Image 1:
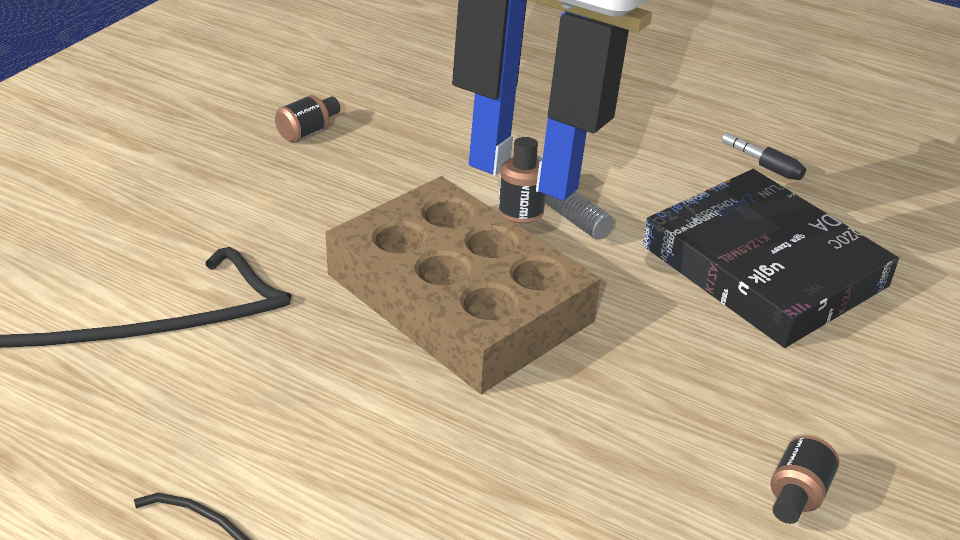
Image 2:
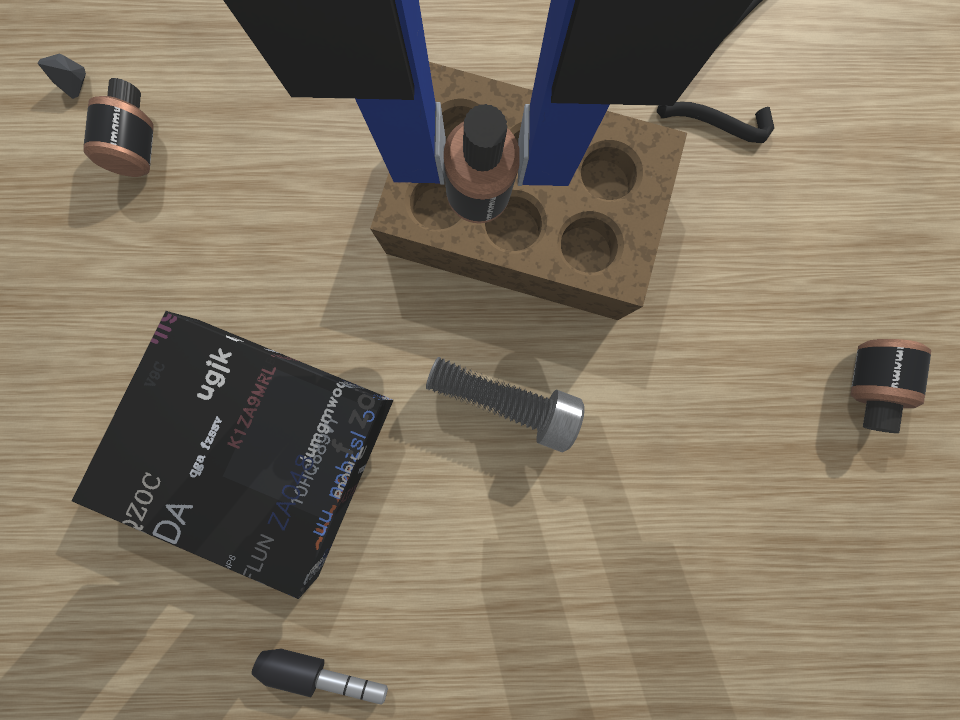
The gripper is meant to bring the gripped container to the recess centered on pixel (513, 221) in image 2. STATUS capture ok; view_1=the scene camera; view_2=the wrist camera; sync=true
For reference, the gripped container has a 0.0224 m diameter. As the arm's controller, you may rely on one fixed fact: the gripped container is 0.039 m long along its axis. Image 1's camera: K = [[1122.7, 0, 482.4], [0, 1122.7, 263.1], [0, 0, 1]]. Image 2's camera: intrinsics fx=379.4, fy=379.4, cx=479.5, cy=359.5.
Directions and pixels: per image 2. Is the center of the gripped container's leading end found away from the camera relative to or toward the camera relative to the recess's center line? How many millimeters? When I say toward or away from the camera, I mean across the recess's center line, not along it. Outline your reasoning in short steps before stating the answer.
Image 2: leading end at [477, 194], recess at [513, 221]
Image 1: leading end at [520, 214], recess at [491, 241]
Let g be the gap along the axis, d the offset away from image 2's camera, and s the offset to the right in image 2
s ≈ -14.8 mm
In image 2 it looks 6.5 mm out along the axis: 0.44 g + 0.89 d + 0.09 s = 6.5
In image 1 it looks 14.0 mm out along the axis: 0.8 g - 0.5 d + 0.34 s = 14.0
Solving: g = 22.4 mm, d = -2.3 mm
Answer: toward, 2.3 mm

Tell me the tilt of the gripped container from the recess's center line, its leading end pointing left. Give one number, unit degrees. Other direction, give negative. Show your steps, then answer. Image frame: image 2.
Leading end at [477, 194]
30 mm back along its center line: [483, 146]
If it were straight, that would be at [478, 136]
The difference has a component of 6.2 px right
At about 3.6 px/mm, that's 6.2 / 3.6 = 1.7 mm
Its top leans asin(1.7 / 30) = 3° that way, so its leading end points left
Answer: 3

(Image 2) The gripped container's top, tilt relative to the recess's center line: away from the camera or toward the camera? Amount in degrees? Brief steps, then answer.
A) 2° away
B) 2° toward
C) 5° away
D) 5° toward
If it were straight, the gripped container would be seen about 29° from end-on
It's seen about 24° from end-on
Its top leans 29 - 24 = 5° toward the camera, so its leading end points away from the camera
Answer: D

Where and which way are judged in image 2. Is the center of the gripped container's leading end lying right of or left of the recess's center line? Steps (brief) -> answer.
Leading end at [477, 194], recess at [513, 221]
Gap along the axis ≈ 22.5 mm
Pushed straight in, it lands at [477, 222]
Its miss has a component of 35.7 px left
Scale that way ≈ 2.41 px/mm
Offset = 35.7 / 2.41 = 14.8 mm
Answer: left
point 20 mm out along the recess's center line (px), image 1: [493, 209]
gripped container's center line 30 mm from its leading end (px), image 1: [524, 159]
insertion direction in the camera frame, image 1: [-0.04, 0.78, 0.62]
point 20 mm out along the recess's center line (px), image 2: [519, 196]
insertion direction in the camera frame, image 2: [-0.01, 0.10, 1.00]
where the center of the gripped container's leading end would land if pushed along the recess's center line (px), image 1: [518, 250]
